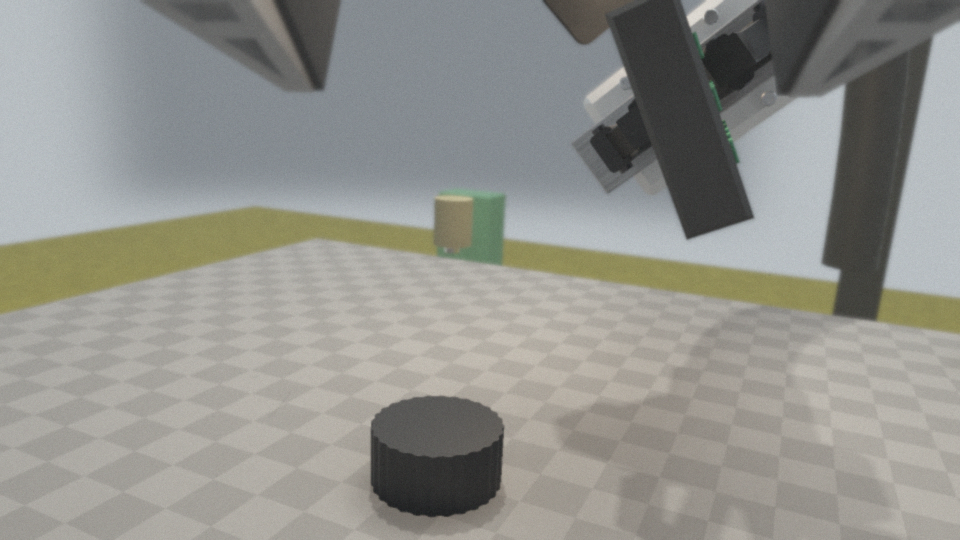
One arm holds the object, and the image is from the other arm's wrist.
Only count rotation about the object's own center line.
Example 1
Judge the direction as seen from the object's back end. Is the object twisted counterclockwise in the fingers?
yes
